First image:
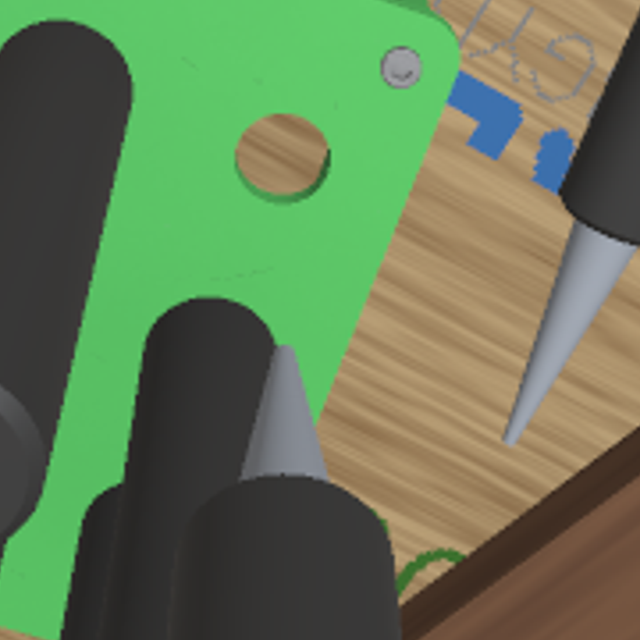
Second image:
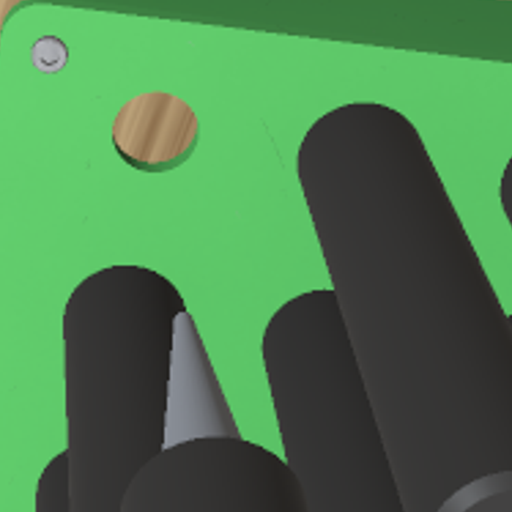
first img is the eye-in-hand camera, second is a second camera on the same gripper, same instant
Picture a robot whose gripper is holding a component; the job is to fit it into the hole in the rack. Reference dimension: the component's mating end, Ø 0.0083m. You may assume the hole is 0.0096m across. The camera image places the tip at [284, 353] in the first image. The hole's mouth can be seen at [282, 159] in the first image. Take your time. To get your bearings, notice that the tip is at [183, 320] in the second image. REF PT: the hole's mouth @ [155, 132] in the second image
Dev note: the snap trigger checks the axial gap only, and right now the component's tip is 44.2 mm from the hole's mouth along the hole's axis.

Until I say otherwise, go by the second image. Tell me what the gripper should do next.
It's lined up and straight, so push it straight in.
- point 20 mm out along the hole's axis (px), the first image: [282, 236]
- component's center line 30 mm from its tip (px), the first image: [284, 557]
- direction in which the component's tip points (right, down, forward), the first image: [0.00, -0.44, 0.90]
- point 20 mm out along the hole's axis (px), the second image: [167, 208]
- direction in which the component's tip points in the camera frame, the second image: [0.00, -0.31, 0.95]
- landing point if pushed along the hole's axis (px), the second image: [154, 130]
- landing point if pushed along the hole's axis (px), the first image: [285, 158]

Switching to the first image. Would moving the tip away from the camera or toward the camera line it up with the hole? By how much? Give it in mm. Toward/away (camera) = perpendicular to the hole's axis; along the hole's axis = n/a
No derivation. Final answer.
away, 0.1 mm
